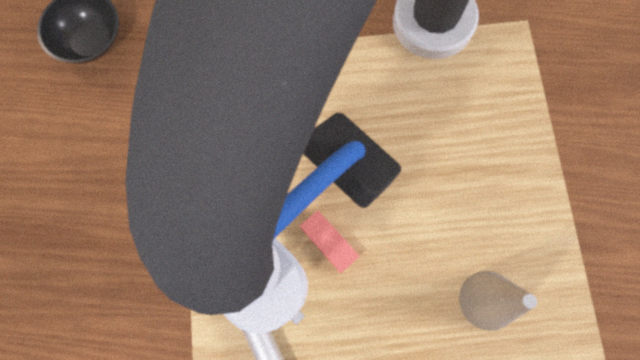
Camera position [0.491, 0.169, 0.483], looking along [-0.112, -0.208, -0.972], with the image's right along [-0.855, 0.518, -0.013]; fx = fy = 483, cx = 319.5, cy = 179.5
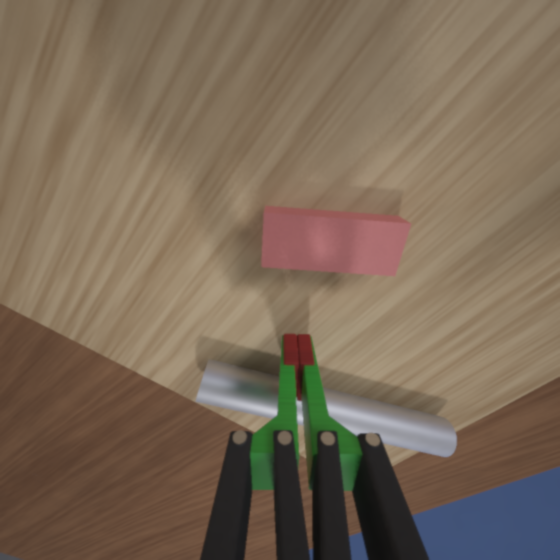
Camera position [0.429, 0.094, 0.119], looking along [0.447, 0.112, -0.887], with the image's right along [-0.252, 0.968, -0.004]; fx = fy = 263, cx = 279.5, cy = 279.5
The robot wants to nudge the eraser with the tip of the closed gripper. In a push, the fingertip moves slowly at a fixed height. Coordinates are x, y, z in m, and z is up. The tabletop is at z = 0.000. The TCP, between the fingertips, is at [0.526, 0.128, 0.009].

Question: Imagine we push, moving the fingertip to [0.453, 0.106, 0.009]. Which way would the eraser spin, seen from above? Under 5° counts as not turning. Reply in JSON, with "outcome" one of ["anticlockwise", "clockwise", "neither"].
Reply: {"outcome": "clockwise"}

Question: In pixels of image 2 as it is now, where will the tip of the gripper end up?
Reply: [295, 214]

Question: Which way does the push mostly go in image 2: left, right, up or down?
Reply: up

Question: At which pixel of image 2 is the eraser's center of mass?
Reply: [330, 241]

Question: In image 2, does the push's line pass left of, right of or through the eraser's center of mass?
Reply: Left of it

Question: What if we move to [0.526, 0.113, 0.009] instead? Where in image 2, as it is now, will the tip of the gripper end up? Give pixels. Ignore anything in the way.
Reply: [269, 346]

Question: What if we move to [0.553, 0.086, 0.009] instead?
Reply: [213, 372]
